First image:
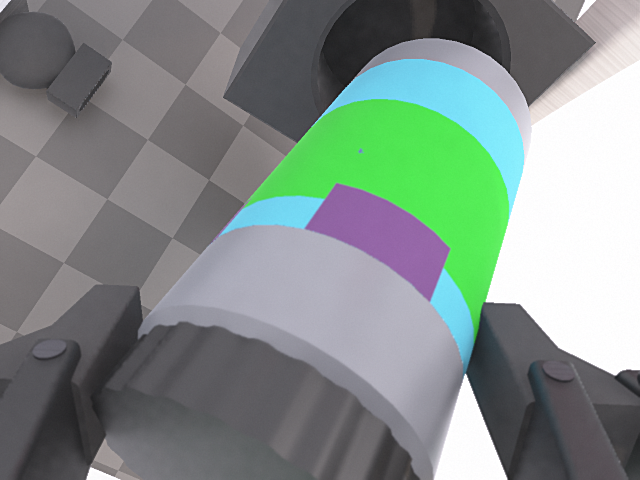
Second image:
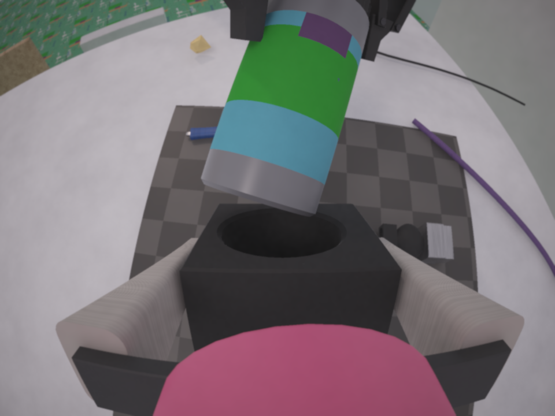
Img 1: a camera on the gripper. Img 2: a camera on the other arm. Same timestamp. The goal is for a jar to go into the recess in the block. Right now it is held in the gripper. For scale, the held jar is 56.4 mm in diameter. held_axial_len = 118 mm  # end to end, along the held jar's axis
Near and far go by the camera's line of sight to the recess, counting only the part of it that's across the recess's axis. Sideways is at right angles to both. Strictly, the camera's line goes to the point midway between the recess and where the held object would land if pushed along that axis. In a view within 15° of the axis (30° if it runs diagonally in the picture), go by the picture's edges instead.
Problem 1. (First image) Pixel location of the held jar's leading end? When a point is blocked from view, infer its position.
(434, 128)
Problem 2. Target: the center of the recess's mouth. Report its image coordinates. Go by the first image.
(409, 79)
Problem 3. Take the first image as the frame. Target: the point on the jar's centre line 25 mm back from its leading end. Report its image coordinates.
(409, 173)
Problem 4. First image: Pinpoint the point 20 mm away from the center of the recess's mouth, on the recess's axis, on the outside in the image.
(417, 109)
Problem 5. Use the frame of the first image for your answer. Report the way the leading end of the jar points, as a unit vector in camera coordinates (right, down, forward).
[0.41, -0.63, 0.66]
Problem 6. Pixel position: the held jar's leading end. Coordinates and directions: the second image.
(256, 199)
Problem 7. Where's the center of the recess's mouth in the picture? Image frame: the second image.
(281, 228)
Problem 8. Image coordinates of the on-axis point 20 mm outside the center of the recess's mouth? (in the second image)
(282, 186)
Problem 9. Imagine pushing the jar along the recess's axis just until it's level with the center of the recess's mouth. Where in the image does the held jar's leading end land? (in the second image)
(257, 224)
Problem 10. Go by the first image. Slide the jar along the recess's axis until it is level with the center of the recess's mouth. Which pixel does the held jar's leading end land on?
(428, 109)
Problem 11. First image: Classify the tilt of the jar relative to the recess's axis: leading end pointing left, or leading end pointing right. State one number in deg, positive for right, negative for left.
22.6
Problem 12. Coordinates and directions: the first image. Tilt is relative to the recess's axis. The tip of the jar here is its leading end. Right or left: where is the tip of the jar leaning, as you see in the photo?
right
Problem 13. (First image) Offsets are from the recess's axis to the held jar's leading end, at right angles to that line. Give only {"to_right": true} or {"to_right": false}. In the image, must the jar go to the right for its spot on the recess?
{"to_right": false}
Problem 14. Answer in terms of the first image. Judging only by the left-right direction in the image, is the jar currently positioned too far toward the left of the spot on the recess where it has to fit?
No
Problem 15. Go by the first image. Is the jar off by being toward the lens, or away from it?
Away from the lens, 12.0 mm.
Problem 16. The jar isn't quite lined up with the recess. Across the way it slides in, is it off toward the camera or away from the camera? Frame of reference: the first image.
away
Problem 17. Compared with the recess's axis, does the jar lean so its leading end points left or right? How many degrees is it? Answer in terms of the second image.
17.8° left
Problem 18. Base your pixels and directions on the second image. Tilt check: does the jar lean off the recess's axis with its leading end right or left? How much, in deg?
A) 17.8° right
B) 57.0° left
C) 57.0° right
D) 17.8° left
D
